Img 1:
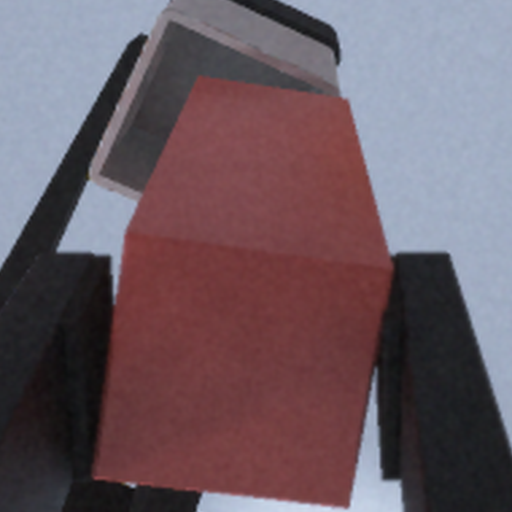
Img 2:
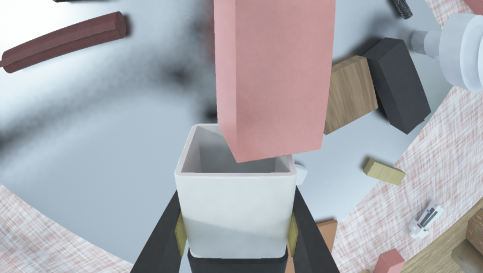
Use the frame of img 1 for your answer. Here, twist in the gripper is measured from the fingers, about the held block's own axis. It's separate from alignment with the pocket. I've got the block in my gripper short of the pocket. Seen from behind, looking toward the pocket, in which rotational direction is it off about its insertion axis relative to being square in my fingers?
Clockwise
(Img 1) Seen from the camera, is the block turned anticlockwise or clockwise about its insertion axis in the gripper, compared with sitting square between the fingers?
Clockwise
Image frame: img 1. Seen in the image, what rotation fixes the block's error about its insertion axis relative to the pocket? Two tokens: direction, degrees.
clockwise 16
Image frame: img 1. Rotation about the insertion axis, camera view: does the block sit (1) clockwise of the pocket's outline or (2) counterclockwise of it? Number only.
2
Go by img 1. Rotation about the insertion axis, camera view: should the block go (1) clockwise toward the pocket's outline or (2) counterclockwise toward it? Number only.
1
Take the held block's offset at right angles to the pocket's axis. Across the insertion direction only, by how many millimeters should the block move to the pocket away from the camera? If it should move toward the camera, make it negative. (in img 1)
-1.7 mm
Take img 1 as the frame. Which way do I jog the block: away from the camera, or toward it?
toward
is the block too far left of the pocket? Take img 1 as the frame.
no
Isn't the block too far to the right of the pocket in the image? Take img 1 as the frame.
Yes
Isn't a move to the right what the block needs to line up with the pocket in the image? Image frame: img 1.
No
